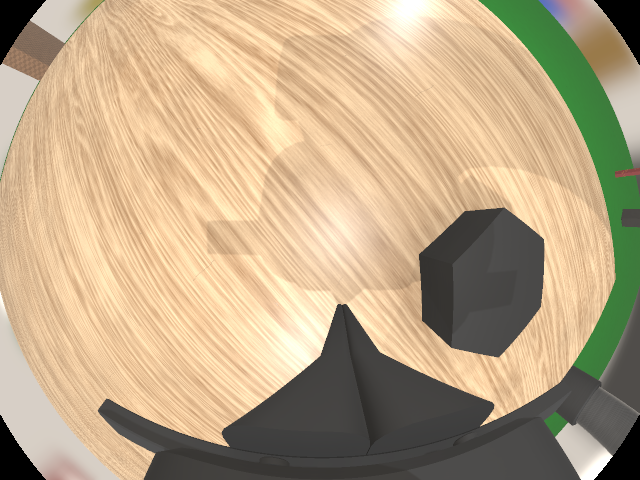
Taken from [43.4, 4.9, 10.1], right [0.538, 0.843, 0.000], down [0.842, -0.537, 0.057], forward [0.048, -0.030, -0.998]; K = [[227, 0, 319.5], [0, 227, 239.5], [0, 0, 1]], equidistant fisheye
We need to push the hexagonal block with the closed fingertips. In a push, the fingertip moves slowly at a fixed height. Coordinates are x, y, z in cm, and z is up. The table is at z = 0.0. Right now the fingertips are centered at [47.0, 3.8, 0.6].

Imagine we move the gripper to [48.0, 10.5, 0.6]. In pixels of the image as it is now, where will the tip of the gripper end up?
[466, 246]

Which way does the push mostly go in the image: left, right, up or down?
right

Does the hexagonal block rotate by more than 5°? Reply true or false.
true

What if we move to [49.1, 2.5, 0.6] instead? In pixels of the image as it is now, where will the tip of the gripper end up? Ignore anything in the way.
[340, 356]
